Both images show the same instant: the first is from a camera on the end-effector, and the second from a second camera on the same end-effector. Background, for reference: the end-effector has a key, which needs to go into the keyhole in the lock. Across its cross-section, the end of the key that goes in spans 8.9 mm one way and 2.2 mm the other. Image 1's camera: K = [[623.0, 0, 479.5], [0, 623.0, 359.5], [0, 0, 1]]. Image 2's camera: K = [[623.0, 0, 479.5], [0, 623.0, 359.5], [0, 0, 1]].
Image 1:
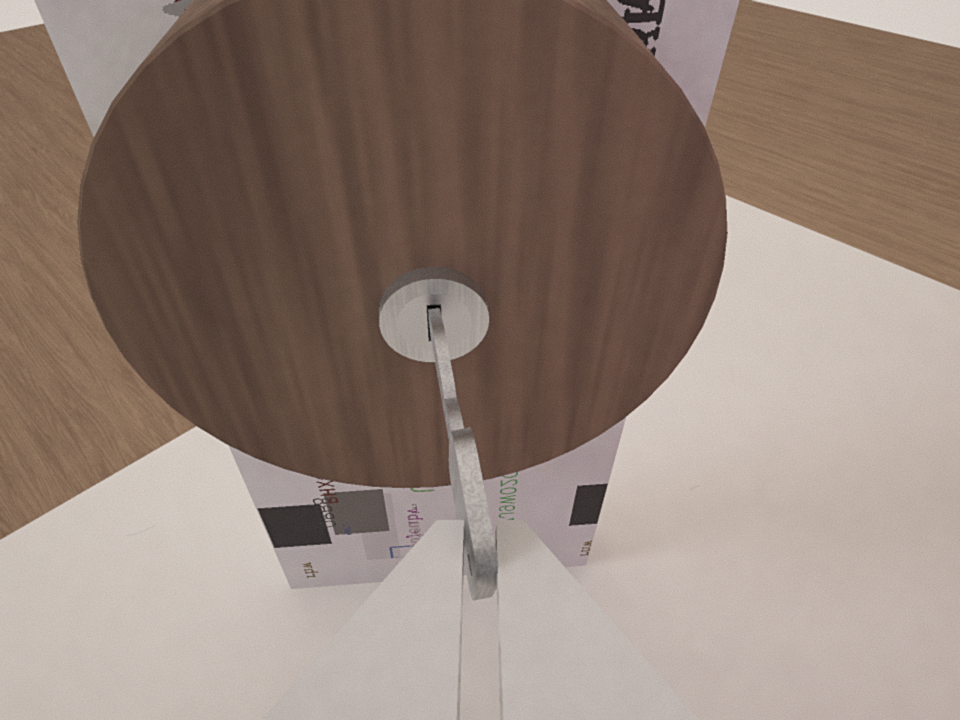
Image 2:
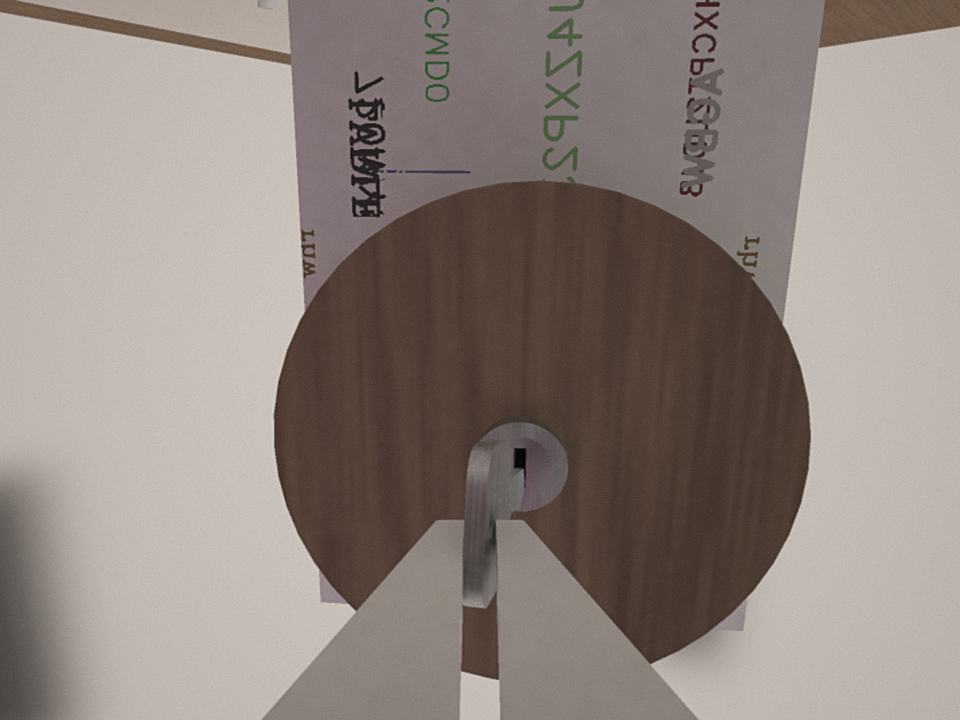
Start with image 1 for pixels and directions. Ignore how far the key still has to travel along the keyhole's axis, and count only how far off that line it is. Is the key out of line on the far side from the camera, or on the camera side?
On the camera side, 4 mm.
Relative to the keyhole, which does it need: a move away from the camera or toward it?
away
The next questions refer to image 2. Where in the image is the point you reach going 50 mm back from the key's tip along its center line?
(477, 528)
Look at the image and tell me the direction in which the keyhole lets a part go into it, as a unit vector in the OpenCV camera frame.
[0.09, -0.23, 0.97]
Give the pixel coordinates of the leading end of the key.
(519, 487)
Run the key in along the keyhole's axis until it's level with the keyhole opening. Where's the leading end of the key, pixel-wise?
(519, 484)
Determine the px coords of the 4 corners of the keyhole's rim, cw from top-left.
(513, 447), (526, 448), (525, 487), (512, 486)
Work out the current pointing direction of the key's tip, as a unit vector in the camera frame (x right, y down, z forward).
[0.19, 0.08, 0.98]
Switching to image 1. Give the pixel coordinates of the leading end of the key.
(433, 312)
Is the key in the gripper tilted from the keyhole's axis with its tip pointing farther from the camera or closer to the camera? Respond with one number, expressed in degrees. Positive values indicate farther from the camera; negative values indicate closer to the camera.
-18
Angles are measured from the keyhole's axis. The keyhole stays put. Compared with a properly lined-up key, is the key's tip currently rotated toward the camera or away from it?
The tip is rotated 18° toward the camera.
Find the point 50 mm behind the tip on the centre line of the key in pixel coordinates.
(482, 579)
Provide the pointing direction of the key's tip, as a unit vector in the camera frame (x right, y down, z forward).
[-0.19, -0.87, 0.45]
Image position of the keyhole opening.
(434, 323)
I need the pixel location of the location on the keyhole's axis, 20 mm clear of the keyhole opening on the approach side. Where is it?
(439, 397)
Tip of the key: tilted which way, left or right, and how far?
6° to the left
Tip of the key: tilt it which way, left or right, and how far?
6° to the right
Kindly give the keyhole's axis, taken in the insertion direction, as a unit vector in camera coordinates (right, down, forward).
[-0.09, -0.70, 0.71]
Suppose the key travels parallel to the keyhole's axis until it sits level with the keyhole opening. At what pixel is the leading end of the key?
(433, 307)
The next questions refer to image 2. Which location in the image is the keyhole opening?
(519, 467)
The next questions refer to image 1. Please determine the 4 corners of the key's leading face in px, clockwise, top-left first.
(428, 309), (439, 308), (439, 315), (428, 317)
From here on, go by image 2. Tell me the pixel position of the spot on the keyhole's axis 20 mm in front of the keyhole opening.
(516, 508)
